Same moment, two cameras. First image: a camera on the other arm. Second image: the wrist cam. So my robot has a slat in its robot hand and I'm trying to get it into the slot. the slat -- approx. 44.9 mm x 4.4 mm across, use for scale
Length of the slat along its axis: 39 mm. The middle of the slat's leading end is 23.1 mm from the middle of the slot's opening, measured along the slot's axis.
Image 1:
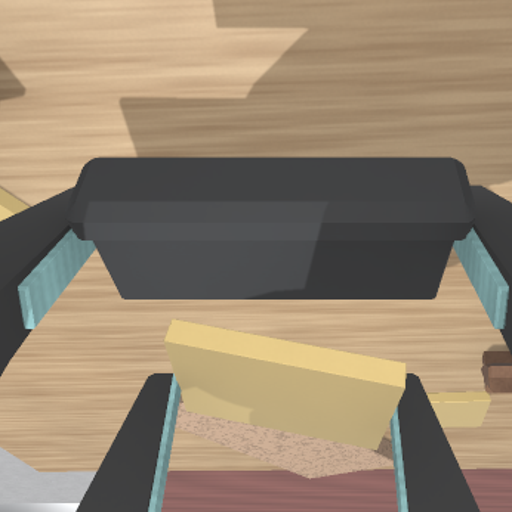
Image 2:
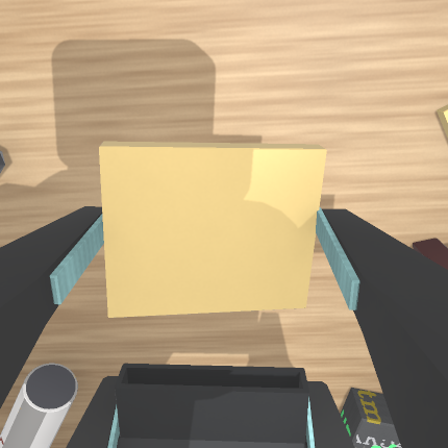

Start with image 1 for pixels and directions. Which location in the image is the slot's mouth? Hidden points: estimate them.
[279, 276]
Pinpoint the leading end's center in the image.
[284, 351]
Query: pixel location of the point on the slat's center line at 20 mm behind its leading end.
[283, 391]
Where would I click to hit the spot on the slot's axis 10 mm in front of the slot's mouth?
[282, 305]
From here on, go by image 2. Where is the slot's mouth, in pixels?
[211, 377]
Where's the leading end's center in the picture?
[209, 307]
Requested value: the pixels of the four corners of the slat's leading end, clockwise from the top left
[111, 305], [299, 296], [306, 308], [108, 318]
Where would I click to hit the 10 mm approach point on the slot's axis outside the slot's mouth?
[211, 345]
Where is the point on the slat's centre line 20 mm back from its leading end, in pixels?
[213, 229]
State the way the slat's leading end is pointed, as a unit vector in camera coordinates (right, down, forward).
[-0.05, 0.95, 0.30]
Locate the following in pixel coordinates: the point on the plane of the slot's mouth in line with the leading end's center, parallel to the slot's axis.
[211, 385]
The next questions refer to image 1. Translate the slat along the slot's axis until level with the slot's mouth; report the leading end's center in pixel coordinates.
[279, 289]
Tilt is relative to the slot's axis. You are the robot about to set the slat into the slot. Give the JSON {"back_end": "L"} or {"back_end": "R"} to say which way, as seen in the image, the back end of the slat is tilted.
{"back_end": "L"}
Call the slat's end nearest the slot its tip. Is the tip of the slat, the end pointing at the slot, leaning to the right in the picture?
Yes
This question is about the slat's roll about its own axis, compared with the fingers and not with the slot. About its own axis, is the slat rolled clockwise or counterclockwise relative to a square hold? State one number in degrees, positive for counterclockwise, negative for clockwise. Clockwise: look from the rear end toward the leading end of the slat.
10
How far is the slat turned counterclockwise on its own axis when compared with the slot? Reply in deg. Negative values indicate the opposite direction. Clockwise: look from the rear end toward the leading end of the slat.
10
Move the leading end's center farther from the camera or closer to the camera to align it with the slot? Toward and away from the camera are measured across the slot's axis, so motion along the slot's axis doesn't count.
Farther
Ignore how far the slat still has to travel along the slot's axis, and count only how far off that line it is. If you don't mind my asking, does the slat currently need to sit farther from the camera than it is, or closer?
farther
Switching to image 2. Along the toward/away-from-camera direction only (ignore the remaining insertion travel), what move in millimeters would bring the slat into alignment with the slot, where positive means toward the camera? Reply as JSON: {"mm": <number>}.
{"mm": -2}
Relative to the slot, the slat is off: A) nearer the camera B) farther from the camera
A
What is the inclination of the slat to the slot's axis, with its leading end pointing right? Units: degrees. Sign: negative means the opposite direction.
-3
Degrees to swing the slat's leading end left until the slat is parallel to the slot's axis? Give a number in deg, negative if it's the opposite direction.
-3
